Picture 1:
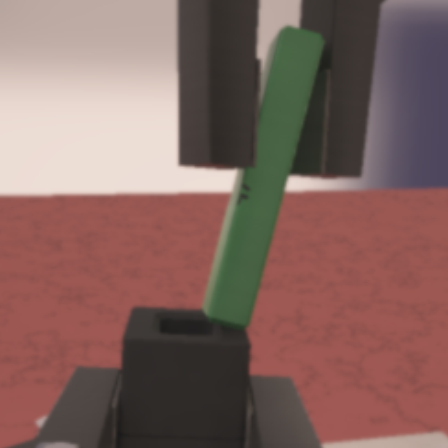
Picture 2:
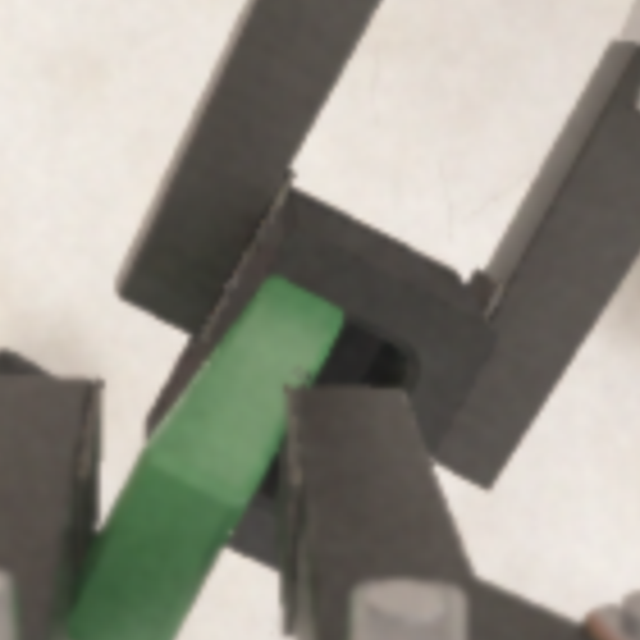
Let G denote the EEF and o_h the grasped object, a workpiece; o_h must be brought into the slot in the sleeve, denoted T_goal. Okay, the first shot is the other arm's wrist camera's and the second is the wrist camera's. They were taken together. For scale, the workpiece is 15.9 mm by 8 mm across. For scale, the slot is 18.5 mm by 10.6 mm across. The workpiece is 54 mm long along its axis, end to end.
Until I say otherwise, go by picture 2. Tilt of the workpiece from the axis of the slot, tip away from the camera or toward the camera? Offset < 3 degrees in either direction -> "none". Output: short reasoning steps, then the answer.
Tip at (272, 364)
50 mm back along its center line: (157, 549)
If it were straight, that would be at (314, 560)
The difference has a component of 42.8 px toward the camera
At about 13.7 px/mm, that's 42.8 / 13.7 = 3.1 mm
Its back end leans asin(3.1 / 50) = 4° that way, so its tip points away from the camera
Final answer: away
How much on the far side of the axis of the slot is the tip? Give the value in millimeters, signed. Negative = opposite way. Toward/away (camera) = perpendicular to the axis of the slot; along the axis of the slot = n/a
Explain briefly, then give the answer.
Picture 2: tip at (272, 364), slot at (321, 419)
Picture 1: tip at (223, 321), slot at (186, 323)
Let g be the gap along the axis, d the offset away from picture 2's camera, and s the offset to the right in picture 2
s ≈ -3.2 mm
In picture 2 it looks -6.1 mm out along the axis: 0.31 g + 0.95 d + 0.02 s = -6.1
In picture 1 it looks 0.7 mm out along the axis: 0.98 g + 0.15 d - 0.14 s = 0.7
Solving: g = 1.3 mm, d = -6.8 mm
Final answer: -6.8
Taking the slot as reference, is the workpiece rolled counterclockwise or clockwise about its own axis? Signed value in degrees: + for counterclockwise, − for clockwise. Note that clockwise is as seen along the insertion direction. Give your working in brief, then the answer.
Across its tip, its midline runs from (243, 348) to (301, 379)
Matched to the slot, that would run from (243, 348) to (300, 380)
So it's rolled about 2° counterclockwise
Final answer: 2
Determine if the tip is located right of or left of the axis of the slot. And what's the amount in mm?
left, 3.2 mm
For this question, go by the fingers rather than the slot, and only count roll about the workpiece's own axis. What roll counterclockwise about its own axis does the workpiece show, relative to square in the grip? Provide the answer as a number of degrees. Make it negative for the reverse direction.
-24
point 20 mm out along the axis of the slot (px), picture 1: (192, 219)
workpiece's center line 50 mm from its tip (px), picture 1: (291, 60)
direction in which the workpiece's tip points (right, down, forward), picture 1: [-0.25, 0.97, 0.07]
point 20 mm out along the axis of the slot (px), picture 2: (340, 489)
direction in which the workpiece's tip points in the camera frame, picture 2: [0.13, -0.17, 0.98]
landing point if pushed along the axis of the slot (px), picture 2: (271, 360)
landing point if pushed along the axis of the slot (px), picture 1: (223, 328)
